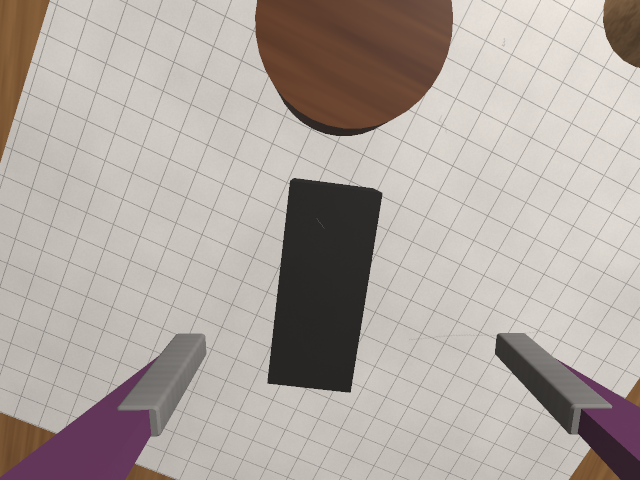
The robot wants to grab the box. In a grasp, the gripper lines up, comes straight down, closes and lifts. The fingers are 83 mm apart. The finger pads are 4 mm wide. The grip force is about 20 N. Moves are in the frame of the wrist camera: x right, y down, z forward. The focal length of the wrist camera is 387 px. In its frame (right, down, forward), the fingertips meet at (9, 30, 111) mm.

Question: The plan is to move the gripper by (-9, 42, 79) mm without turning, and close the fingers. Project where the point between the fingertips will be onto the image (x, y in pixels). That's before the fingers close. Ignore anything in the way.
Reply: (319, 385)

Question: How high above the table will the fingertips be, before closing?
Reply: 8 mm

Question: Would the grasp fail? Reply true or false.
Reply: true

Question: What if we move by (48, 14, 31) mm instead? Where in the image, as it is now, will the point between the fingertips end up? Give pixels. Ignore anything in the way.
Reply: (474, 360)

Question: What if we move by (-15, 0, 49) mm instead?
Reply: (305, 312)
